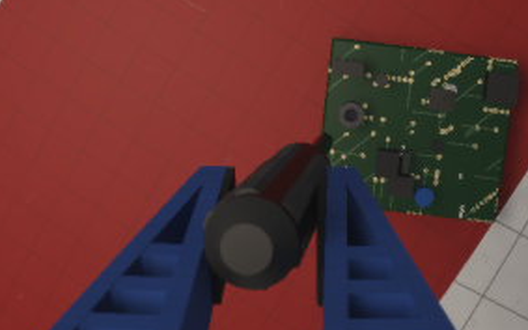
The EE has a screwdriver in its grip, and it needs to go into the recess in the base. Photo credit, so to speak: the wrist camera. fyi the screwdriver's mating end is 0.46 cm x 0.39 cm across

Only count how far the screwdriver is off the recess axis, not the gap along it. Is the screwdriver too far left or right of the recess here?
left

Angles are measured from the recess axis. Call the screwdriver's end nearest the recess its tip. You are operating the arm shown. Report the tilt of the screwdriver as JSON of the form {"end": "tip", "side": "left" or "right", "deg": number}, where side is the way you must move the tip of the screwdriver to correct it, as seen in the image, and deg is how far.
{"end": "tip", "side": "left", "deg": 2}

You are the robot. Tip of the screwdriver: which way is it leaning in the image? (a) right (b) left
a

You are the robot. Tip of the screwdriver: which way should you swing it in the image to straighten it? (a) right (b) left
b
